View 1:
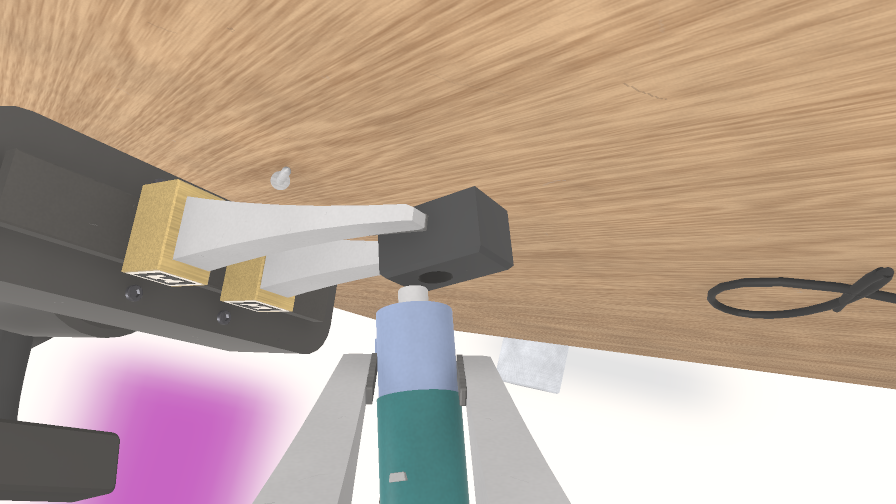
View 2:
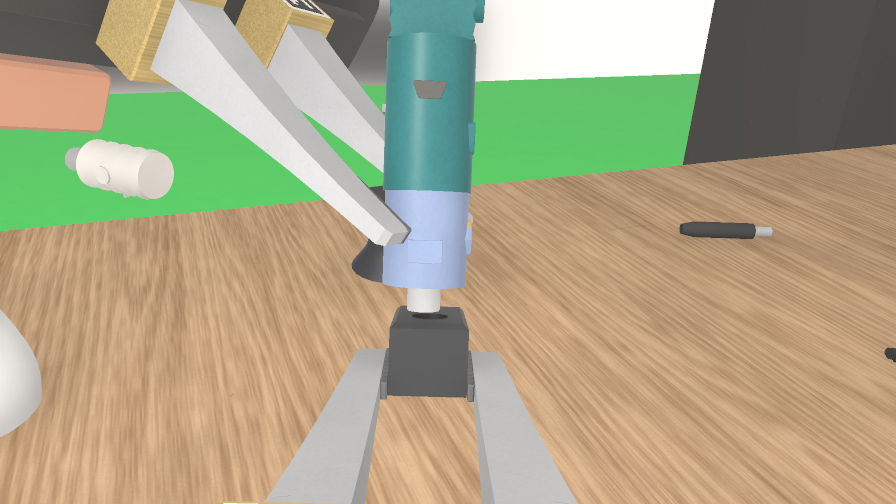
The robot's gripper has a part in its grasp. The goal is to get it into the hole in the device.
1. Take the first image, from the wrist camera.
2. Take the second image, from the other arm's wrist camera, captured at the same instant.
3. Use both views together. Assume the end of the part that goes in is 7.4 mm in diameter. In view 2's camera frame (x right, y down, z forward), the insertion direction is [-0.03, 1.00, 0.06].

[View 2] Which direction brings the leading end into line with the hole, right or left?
Right
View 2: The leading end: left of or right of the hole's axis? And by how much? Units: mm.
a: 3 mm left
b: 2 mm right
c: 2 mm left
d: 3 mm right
c
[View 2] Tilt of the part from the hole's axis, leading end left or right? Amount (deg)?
0.0°
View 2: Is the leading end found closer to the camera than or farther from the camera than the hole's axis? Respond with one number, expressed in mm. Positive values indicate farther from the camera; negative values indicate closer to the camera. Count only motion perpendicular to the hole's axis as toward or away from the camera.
-6
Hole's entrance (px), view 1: (435, 277)
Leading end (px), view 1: (412, 290)
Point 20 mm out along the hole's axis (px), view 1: (441, 357)
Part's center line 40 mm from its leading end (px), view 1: (422, 458)
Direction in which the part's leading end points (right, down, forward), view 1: [-0.07, -0.92, 0.38]
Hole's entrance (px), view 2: (430, 316)
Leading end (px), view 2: (423, 310)
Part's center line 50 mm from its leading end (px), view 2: (430, 83)
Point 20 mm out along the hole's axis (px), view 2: (432, 230)
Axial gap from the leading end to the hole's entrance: 2 mm
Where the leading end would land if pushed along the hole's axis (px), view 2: (423, 320)
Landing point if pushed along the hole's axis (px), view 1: (412, 281)
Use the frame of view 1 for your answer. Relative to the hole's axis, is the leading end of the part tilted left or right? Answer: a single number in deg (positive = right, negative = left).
0.0
